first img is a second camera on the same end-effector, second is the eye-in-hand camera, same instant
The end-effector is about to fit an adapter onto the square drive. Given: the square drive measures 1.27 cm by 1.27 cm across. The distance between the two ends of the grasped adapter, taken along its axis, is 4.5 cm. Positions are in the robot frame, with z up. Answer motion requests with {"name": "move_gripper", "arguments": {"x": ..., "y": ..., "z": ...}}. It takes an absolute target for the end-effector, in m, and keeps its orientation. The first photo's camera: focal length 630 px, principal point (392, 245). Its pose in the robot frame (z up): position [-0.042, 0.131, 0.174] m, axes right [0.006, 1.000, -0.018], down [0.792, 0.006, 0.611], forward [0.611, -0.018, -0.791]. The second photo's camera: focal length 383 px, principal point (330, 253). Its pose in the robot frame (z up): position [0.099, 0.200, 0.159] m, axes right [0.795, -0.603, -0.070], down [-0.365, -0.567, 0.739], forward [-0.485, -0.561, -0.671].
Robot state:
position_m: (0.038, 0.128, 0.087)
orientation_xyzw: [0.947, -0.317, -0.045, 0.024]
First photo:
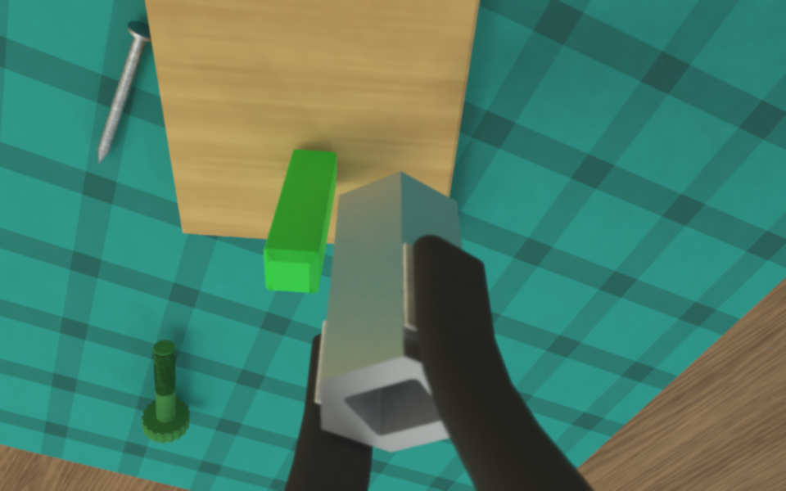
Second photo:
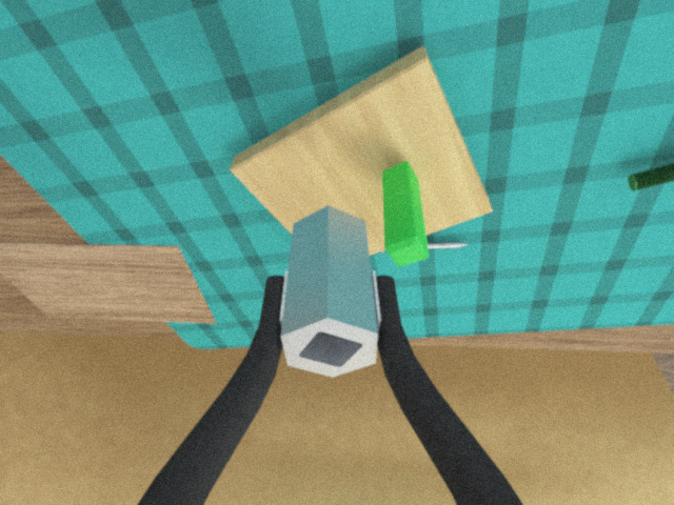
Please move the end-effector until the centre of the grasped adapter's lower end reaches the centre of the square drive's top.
{"name": "move_gripper", "arguments": {"x": 0.055, "y": 0.103, "z": 0.085}}

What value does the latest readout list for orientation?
[0.947, -0.317, -0.045, 0.024]

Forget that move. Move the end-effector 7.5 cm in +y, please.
{"name": "move_gripper", "arguments": {"x": 0.038, "y": 0.203, "z": 0.087}}
